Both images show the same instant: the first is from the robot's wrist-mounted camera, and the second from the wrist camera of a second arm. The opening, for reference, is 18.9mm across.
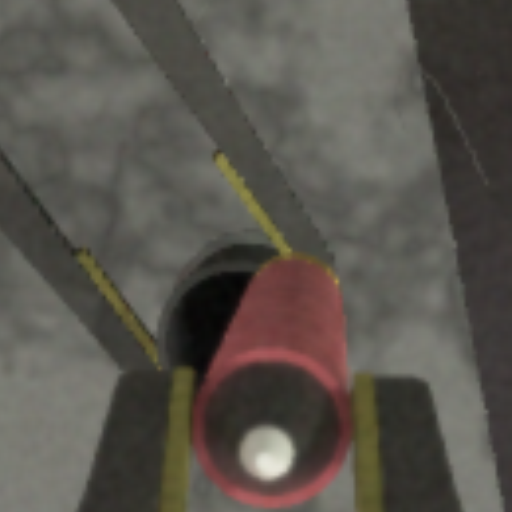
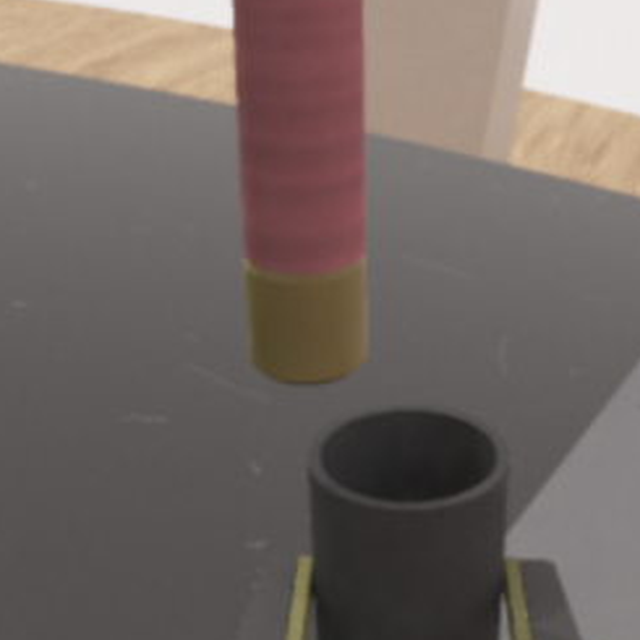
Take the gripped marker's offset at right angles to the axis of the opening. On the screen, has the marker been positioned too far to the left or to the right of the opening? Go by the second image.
It has been positioned too far to the left.
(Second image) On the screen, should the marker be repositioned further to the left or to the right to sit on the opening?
It should be repositioned further to the right.
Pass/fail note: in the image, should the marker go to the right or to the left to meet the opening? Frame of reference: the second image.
To the right
